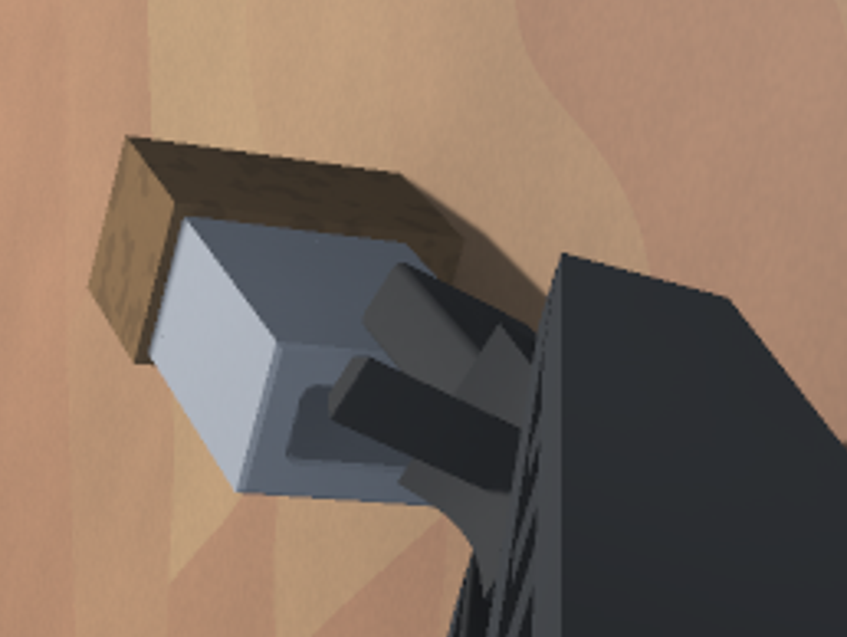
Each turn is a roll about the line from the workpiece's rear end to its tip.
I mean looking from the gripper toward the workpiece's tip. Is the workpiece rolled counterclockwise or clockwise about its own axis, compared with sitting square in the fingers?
Clockwise
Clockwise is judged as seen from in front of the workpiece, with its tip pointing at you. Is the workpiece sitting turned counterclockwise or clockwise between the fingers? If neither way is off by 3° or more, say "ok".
Counterclockwise
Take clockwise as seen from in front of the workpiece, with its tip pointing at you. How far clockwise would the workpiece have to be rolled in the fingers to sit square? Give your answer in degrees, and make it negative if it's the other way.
18
